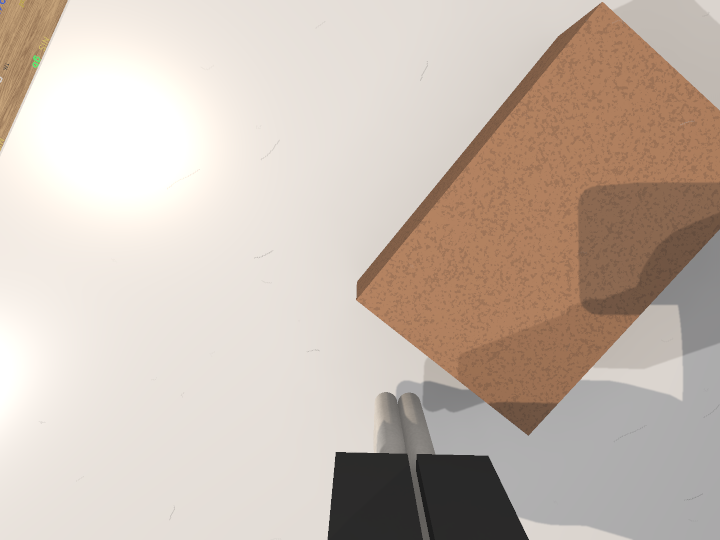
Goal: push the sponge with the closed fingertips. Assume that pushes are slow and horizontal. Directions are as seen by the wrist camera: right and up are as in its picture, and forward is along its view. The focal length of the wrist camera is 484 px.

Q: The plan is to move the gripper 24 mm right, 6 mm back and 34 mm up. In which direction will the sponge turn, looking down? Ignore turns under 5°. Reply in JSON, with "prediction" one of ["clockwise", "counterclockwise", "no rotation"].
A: {"prediction": "no rotation"}
